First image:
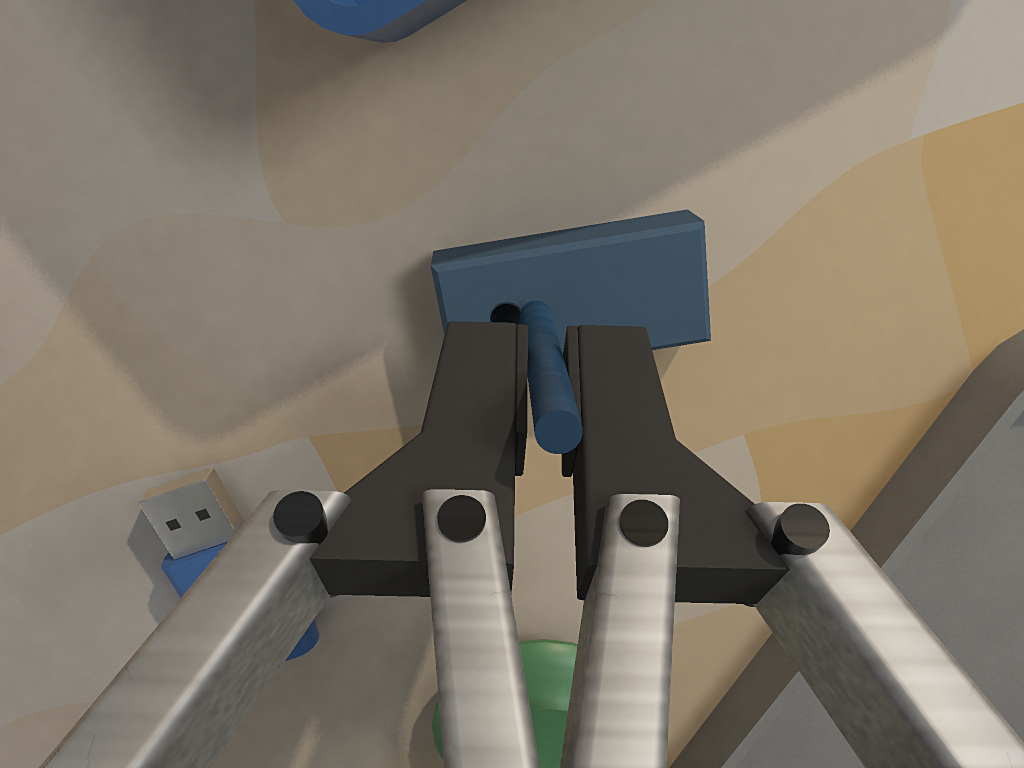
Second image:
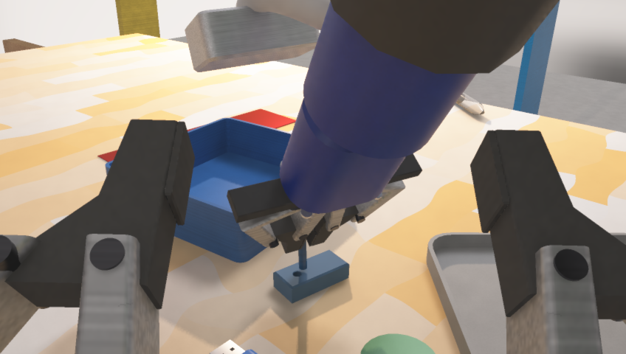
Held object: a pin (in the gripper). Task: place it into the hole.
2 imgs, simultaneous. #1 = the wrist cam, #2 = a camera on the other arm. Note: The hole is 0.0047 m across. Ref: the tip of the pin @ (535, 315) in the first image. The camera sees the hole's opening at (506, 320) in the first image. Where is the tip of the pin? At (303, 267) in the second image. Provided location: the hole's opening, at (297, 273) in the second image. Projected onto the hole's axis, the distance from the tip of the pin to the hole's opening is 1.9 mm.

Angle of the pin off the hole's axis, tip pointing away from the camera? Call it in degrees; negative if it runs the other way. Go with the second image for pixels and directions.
-1.2
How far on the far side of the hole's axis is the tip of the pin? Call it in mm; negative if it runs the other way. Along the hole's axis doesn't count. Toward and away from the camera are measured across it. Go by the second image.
2.9
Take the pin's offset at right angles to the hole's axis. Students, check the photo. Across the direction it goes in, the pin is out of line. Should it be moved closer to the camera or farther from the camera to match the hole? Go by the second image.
Closer
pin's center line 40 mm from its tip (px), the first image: (558, 431)
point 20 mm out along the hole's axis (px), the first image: (513, 371)
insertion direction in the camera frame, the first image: [-0.05, -0.38, 0.92]
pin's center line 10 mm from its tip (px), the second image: (302, 251)
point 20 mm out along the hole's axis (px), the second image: (297, 241)
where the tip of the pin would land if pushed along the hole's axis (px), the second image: (303, 270)
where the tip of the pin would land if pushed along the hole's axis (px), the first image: (534, 311)
